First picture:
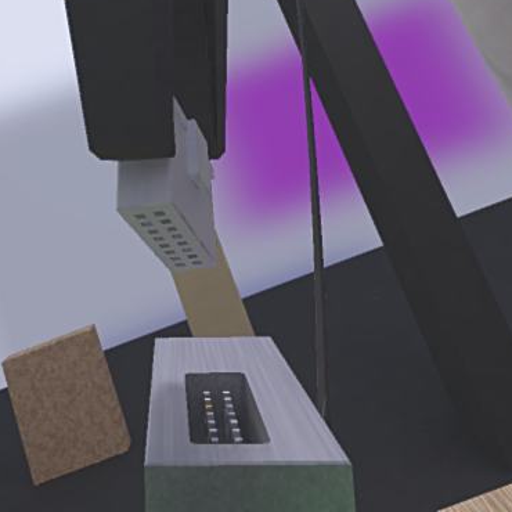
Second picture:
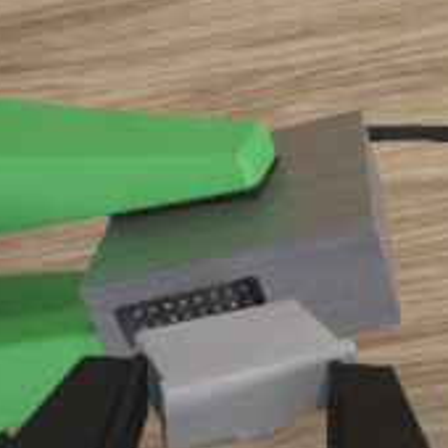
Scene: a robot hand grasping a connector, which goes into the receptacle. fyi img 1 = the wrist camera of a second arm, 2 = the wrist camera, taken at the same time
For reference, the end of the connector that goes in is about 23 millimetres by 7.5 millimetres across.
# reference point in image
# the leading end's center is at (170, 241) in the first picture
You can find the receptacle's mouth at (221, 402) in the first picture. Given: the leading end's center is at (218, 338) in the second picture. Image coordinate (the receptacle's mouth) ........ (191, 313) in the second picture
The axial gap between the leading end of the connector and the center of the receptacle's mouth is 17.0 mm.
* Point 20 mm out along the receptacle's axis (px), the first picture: (214, 221)
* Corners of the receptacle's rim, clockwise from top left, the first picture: (184, 372), (244, 372), (272, 443), (189, 444)
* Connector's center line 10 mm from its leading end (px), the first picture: (168, 173)
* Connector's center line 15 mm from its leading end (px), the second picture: (260, 391)
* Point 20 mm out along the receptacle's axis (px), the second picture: (172, 397)
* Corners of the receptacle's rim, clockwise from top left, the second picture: (111, 308), (256, 274), (271, 317), (129, 349)
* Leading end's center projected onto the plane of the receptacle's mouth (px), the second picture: (230, 272)
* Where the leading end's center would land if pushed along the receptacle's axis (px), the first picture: (173, 381)

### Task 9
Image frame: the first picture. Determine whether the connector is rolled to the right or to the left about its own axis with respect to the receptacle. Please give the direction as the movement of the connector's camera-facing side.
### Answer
Left

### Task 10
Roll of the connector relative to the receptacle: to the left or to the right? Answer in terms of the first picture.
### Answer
Left

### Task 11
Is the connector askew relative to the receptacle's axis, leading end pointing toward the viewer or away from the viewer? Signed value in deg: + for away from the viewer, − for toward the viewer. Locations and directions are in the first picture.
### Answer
-27

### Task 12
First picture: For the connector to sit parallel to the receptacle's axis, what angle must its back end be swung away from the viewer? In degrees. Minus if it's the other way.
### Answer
-27

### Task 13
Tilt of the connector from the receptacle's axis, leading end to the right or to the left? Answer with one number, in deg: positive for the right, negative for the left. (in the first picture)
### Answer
1

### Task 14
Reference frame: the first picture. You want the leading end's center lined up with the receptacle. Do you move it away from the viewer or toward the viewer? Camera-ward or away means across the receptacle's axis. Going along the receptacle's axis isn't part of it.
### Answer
Toward

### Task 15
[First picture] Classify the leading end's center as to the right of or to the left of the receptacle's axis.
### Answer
Left

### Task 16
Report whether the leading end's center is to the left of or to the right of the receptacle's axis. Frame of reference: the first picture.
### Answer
Left

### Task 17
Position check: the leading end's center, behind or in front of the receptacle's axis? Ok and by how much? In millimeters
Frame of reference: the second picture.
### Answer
In front, 8 mm

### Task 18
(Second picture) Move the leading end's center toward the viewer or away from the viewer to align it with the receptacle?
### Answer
Away
